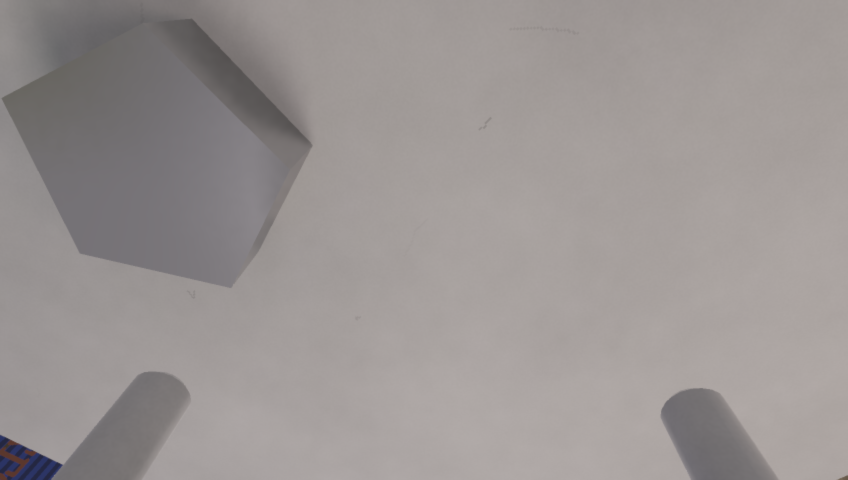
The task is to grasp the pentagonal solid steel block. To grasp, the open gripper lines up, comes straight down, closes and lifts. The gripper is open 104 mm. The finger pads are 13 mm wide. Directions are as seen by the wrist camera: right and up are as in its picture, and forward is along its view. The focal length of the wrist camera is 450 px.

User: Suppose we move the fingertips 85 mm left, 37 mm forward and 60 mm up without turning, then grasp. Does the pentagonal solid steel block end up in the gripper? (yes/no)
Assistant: yes
